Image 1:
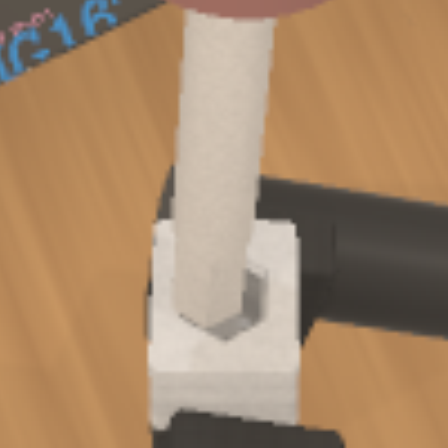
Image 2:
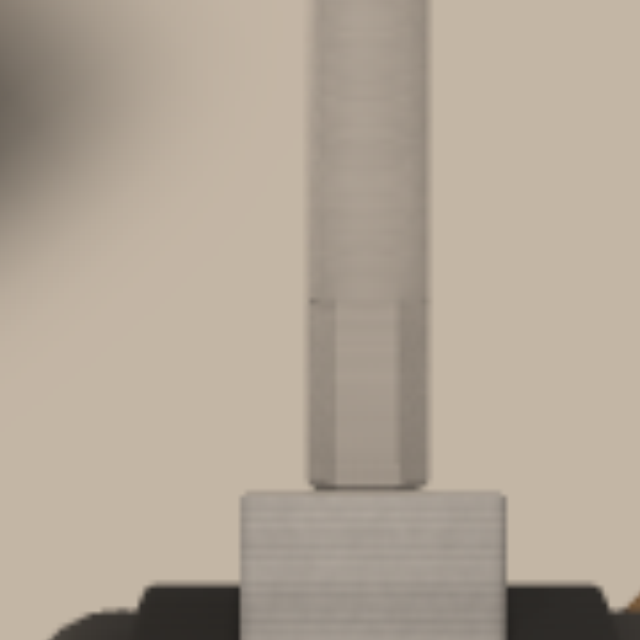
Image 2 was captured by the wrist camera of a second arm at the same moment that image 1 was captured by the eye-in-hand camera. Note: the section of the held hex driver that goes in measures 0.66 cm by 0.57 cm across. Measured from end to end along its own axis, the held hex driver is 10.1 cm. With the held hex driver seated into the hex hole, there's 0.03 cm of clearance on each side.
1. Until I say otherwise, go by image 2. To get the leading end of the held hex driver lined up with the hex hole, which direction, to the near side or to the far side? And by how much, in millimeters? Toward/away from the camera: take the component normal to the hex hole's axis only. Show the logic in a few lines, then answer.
Image 2: tip at (368, 489), hex hole at (373, 494)
Image 1: tip at (206, 294), hex hole at (224, 293)
Let g be the gap along the axis, d the offset away from image 2's camera, and s the offset to the right in image 2
s ≈ -0.3 mm
In image 2 it looks 0.3 mm out along the axis: 1.0 g = 0.3
In image 1 it looks -1.5 mm across the axis (right is positive): -1.0 d + 0.01 s = -1.5
Solving: g = 0.3 mm, d = 1.5 mm
=> Near side, 1.5 mm
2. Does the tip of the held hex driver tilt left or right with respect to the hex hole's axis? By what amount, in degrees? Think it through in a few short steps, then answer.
Tip at (368, 489)
20 mm back along its center line: (367, 116)
If it were straight, that would be at (368, 118)
The difference has a component of 1.0 px left
At about 18.6 px/mm, that's 1.0 / 18.6 = 0.1 mm
Its back end leans asin(0.1 / 20) = 0° that way
=> 0°
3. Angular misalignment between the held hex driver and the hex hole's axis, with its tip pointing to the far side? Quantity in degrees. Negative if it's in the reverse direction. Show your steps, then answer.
Tip at (368, 489)
20 mm back along its center line: (367, 116)
If it were straight, that would be at (368, 118)
The difference has a component of 3.2 px to the near side
At about 2.99 px/mm, that's 3.2 / 2.99 = 1.1 mm
Its back end leans asin(1.1 / 20) = 3° that way, so its tip points to the far side
=> 3
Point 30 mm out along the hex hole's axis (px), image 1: (224, 64)
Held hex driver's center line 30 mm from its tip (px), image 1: (226, 65)
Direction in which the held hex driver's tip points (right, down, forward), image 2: [0.00, 1.00, 0.03]
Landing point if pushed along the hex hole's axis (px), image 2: (368, 494)
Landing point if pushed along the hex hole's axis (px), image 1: (206, 296)
